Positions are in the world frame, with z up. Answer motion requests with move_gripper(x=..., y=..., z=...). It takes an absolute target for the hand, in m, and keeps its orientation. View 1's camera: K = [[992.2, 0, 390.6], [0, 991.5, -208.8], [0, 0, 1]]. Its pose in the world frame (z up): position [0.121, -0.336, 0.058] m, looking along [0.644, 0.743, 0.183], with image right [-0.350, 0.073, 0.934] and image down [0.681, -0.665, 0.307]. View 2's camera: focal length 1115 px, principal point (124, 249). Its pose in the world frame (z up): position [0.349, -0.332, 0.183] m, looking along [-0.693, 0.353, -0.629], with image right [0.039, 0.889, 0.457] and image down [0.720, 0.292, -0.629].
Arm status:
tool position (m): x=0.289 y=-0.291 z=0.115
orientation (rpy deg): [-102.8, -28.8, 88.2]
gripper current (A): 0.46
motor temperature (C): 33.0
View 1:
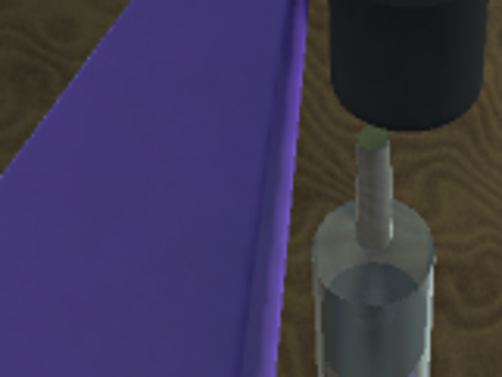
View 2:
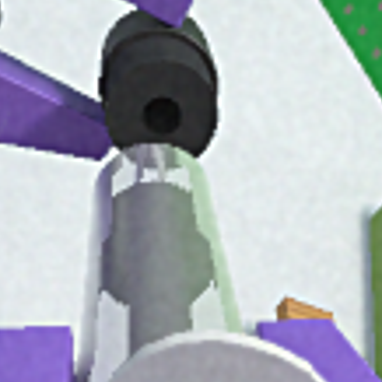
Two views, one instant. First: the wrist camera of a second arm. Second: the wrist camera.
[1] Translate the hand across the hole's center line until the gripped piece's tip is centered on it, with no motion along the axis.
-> move_gripper(x=0.288, y=-0.290, z=0.119)
